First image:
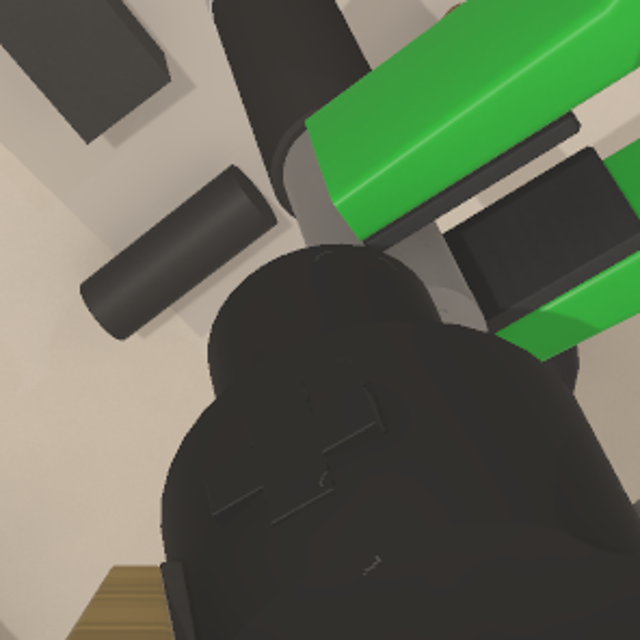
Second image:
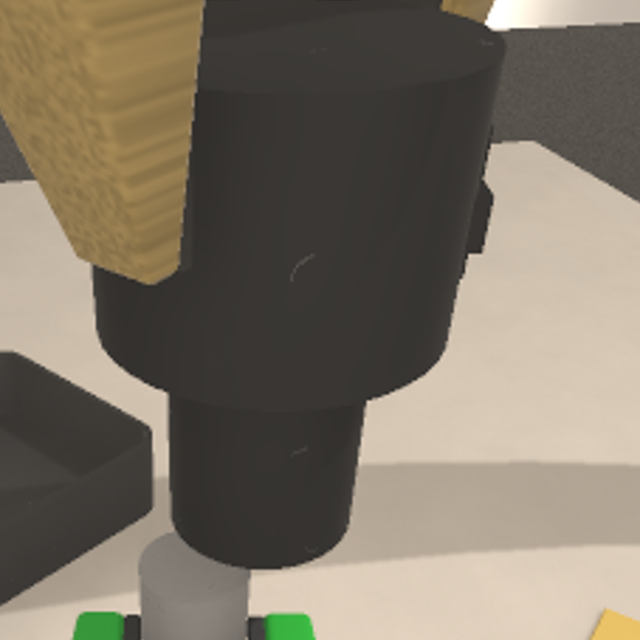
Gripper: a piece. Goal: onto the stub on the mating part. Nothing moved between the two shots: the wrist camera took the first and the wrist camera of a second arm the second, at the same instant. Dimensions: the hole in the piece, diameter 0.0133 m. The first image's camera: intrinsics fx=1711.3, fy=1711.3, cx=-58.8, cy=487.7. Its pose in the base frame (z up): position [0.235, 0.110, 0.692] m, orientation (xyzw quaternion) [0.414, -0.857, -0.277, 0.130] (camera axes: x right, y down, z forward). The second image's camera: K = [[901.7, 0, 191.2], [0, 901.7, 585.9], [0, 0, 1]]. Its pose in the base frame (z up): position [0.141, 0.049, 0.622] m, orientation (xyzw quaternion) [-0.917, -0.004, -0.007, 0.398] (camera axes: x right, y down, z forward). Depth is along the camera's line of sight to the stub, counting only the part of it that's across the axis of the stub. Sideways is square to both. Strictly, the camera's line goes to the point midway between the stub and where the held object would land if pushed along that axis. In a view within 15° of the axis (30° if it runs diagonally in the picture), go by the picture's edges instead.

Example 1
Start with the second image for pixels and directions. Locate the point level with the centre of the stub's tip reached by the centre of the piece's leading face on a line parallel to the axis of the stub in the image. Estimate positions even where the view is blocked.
(258, 529)

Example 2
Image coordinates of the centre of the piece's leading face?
(259, 512)

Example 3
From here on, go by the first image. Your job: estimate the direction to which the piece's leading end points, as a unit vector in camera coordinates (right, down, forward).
[0.00, -0.60, 0.80]

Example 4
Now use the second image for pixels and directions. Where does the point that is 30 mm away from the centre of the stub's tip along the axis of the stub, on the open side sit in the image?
(198, 322)

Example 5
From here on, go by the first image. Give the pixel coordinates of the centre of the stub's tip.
(417, 346)

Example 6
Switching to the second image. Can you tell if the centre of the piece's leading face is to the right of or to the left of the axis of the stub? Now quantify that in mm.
7 mm right

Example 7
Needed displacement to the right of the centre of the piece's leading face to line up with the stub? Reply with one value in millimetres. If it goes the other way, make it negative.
-7

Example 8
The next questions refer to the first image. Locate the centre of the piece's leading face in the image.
(321, 343)

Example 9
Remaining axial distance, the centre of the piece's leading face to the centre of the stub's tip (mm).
3 mm

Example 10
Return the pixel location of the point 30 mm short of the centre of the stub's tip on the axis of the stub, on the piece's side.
(502, 541)

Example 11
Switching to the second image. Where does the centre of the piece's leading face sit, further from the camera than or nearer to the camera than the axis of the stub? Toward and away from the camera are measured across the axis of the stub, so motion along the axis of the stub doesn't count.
Further

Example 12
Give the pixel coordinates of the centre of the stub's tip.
(194, 564)

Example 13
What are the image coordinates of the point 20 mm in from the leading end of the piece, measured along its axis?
(268, 359)

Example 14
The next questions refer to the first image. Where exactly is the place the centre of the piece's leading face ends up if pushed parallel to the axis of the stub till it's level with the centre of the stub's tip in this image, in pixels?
(316, 328)
